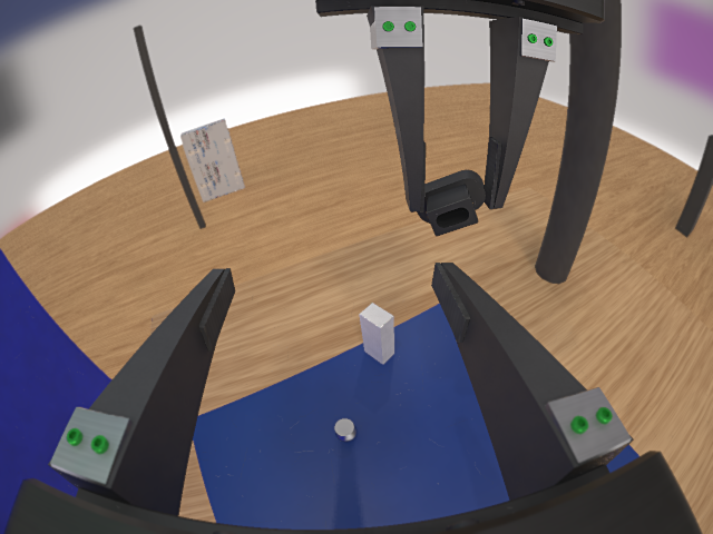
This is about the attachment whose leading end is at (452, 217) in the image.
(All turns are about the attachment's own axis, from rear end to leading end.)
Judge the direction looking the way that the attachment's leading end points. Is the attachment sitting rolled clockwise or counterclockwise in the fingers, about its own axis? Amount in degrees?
23° clockwise
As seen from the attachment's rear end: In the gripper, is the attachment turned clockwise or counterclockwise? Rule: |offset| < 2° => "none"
Clockwise
